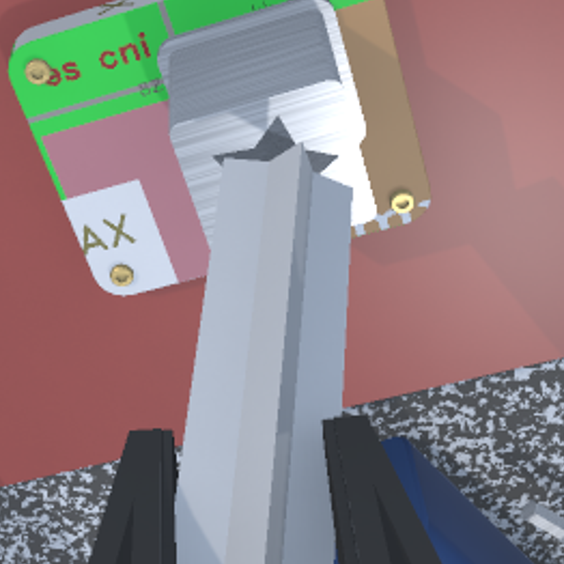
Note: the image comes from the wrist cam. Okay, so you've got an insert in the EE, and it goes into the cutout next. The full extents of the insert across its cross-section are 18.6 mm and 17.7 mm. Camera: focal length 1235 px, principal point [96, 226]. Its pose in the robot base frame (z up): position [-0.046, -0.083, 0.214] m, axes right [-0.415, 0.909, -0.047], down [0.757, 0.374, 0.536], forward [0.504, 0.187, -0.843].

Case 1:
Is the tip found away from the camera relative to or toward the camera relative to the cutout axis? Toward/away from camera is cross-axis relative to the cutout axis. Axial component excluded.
toward
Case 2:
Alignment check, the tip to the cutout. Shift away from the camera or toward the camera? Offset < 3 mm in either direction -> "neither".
away
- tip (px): [282, 184]
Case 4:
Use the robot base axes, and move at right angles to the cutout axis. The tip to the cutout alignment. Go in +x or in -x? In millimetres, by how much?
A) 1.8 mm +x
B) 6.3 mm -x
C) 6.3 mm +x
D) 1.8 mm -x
C
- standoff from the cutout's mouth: 15.6 mm
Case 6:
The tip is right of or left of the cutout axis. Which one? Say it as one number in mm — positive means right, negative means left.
1.0
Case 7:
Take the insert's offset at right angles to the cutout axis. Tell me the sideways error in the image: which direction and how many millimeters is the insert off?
Right, 1.0 mm
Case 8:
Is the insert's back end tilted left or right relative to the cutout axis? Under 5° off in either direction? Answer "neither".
left
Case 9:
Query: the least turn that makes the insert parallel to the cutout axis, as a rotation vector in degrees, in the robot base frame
[1, -19, 0]
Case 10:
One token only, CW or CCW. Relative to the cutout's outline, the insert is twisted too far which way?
CW
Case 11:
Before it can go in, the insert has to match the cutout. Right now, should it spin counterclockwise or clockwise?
counterclockwise
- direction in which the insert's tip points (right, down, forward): [0.17, -0.76, 0.63]
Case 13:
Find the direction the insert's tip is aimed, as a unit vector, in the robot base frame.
[-0.33, -0.01, -0.94]
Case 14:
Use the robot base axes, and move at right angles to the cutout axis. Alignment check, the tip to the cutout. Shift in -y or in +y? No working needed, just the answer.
+y
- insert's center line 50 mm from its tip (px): [251, 500]
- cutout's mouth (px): [274, 173]
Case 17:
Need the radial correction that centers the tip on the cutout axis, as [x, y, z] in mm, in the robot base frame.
[6.3, 3.4, 0.0]
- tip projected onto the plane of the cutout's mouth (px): [274, 133]
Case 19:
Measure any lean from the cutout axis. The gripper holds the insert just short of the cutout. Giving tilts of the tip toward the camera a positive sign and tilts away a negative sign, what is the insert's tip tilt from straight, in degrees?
+16°
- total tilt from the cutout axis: 19°
